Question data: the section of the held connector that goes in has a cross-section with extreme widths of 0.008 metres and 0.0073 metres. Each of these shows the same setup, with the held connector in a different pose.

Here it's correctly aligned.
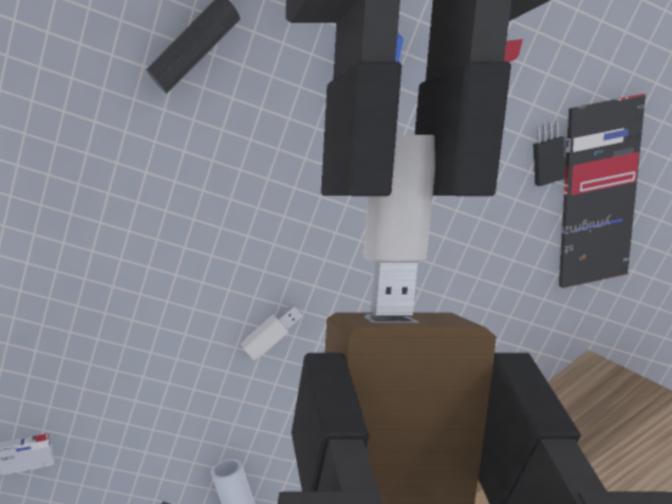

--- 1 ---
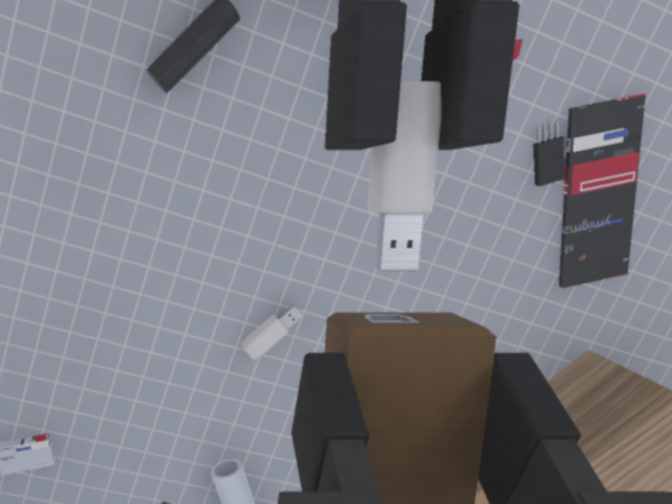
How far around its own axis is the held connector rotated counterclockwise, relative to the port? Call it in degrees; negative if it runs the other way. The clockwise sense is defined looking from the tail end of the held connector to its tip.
0

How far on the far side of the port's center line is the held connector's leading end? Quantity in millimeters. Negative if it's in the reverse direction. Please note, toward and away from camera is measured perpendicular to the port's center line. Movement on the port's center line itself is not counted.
0.0

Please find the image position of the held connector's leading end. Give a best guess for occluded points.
[393, 268]
